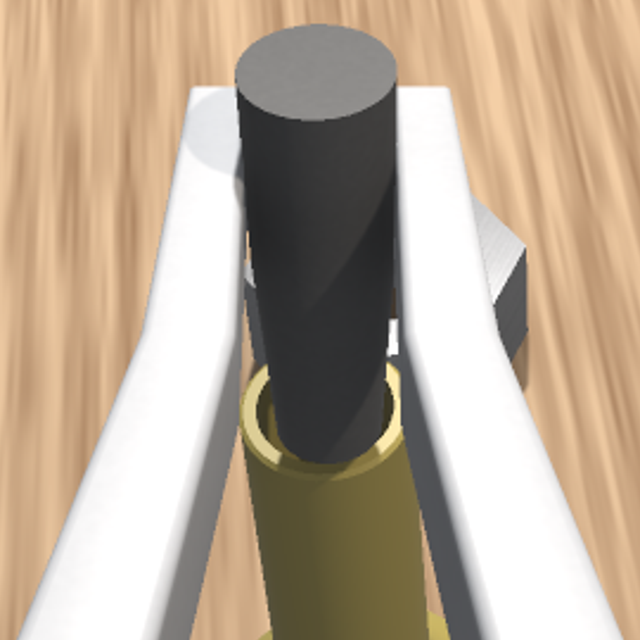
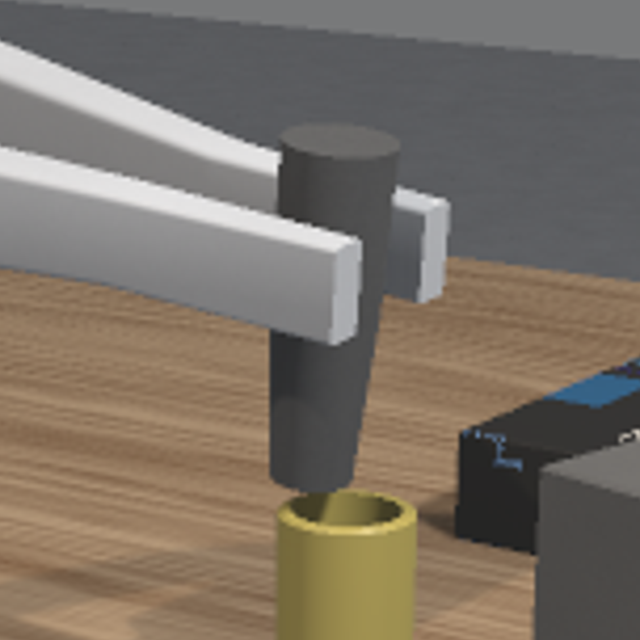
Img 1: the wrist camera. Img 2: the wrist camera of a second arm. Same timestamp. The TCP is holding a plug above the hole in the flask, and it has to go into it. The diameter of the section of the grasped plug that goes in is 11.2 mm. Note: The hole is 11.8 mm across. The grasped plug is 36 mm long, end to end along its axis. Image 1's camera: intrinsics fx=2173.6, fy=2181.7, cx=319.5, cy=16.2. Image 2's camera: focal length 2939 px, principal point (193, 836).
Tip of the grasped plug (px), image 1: (329, 425)
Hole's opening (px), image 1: (324, 407)
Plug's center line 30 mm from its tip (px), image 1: (318, 134)
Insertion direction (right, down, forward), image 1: [0.07, 0.76, 0.65]
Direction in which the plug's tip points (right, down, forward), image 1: [0.03, 0.82, 0.57]
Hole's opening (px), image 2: (346, 509)
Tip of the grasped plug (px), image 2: (311, 477)
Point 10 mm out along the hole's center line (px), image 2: (349, 416)
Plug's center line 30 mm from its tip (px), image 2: (335, 198)
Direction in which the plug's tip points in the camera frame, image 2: [-0.06, 0.87, 0.49]
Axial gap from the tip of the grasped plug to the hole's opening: 2.9 mm
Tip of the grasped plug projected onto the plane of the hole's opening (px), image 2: (310, 503)
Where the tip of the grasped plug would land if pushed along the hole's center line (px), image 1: (331, 447)
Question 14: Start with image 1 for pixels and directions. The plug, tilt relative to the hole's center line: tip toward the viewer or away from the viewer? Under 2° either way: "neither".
Toward
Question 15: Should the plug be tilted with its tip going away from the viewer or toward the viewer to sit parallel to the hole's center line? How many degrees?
Away, 6°
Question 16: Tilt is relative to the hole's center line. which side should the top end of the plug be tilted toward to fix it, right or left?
left
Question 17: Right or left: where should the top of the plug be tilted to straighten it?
left
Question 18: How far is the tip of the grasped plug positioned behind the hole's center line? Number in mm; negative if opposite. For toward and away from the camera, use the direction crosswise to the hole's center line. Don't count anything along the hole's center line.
-4.3
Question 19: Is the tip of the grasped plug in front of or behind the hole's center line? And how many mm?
In front, 4.3 mm
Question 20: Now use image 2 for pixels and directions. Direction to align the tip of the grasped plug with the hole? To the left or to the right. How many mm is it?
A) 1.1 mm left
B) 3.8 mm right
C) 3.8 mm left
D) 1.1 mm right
B
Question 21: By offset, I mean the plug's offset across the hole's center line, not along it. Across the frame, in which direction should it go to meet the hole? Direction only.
right
